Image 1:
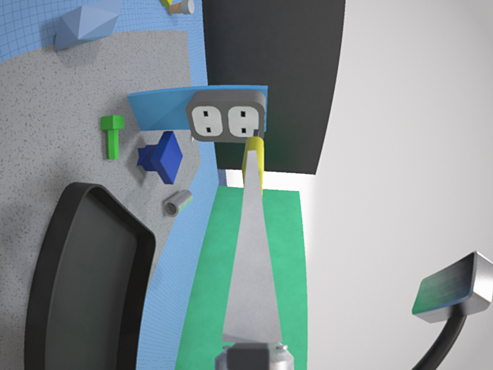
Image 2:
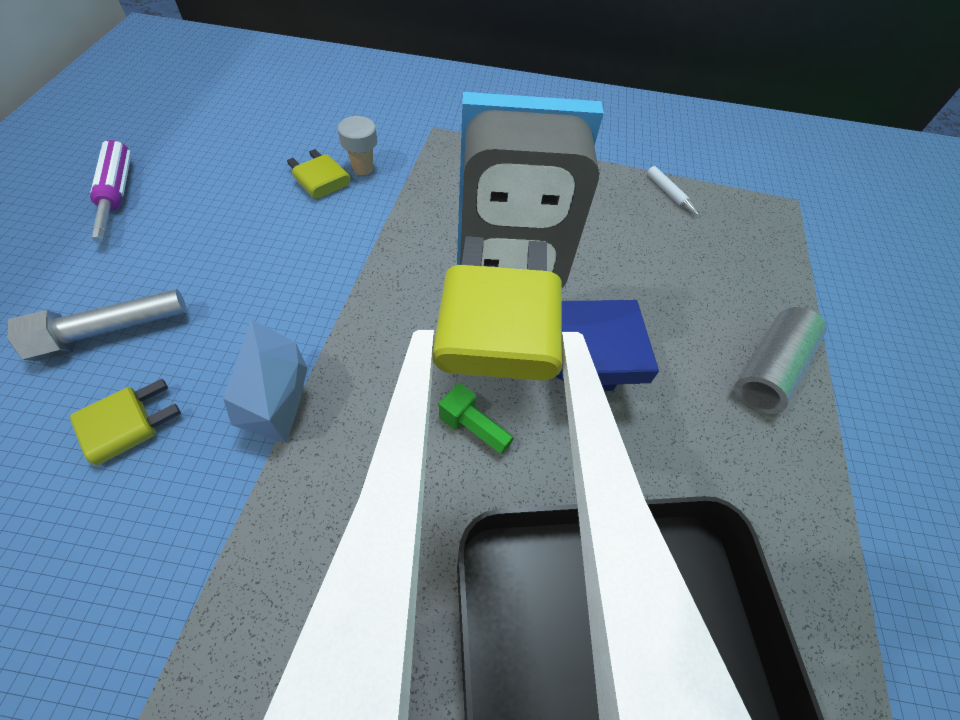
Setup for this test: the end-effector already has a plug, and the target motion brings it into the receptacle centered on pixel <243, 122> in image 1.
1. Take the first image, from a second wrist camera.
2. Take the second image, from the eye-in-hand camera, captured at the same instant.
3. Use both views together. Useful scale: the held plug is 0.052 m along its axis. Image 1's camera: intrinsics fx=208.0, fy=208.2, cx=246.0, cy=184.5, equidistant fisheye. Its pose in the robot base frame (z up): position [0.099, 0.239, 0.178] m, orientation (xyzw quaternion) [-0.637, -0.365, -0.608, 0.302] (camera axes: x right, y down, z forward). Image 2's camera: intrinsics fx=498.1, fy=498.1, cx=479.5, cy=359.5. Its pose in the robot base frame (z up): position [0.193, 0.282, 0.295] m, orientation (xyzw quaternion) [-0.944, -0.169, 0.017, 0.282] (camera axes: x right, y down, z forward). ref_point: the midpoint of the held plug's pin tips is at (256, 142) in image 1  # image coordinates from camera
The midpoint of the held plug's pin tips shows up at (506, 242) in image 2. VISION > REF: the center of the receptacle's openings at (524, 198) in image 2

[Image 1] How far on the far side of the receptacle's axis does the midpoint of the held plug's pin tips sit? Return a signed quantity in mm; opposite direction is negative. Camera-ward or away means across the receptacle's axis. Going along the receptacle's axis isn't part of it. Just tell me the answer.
-12.7
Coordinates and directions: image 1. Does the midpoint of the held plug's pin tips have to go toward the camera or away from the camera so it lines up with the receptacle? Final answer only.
away
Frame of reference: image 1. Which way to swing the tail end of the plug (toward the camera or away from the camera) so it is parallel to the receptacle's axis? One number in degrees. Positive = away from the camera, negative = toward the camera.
4
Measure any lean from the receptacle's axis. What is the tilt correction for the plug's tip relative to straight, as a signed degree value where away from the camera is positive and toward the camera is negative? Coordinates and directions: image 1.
-4°
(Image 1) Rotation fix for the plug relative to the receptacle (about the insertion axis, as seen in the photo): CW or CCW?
CW
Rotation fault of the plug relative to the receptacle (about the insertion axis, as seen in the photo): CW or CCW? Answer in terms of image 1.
CCW
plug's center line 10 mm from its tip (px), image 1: (256, 149)
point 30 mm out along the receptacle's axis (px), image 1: (240, 140)
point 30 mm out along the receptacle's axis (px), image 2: (527, 249)
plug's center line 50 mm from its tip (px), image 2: (496, 362)
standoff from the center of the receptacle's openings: 44.6 mm
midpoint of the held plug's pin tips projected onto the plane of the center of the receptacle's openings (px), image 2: (504, 162)
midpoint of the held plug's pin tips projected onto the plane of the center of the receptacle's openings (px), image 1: (259, 114)
